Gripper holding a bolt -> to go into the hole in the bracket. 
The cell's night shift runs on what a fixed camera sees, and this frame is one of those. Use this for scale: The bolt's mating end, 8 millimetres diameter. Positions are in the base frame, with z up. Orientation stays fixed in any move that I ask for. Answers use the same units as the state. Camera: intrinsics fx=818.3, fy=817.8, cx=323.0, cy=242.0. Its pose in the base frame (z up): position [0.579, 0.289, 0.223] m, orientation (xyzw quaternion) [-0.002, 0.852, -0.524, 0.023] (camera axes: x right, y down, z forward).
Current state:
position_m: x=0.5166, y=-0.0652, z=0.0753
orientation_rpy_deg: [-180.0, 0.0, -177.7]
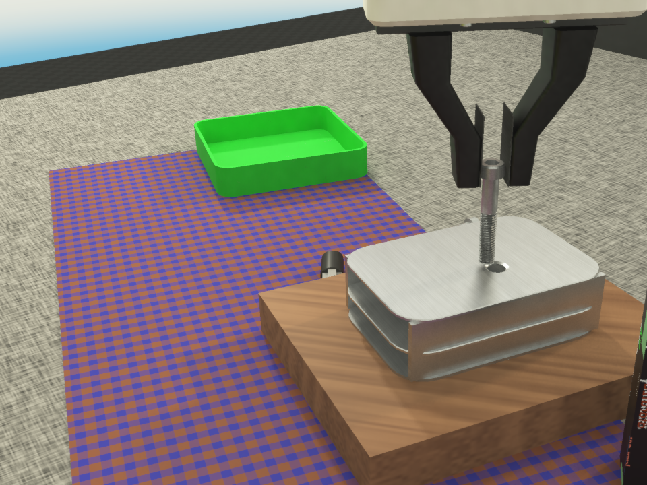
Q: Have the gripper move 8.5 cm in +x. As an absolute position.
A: x=0.6016, y=-0.0652, z=0.0753

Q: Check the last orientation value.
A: [-180.0, 0.0, -177.7]
